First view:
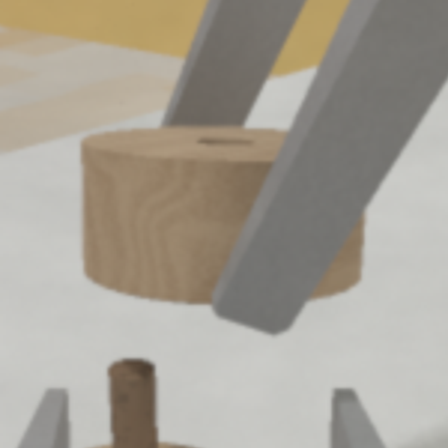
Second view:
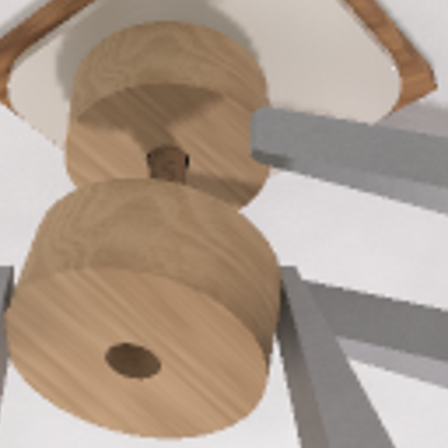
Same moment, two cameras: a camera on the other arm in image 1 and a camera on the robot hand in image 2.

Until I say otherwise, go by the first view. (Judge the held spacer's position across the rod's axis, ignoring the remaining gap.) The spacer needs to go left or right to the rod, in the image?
Left
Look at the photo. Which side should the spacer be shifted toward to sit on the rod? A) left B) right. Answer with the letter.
A
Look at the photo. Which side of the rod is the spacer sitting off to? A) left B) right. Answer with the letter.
B
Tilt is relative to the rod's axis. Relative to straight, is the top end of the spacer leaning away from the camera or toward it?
It leans 10 degrees away from the camera.
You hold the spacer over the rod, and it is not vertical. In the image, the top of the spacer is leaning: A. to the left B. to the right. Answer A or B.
B
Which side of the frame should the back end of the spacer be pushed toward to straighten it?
Left
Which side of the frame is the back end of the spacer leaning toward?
Right
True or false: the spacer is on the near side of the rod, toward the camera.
False
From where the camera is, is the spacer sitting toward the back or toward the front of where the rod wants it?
back
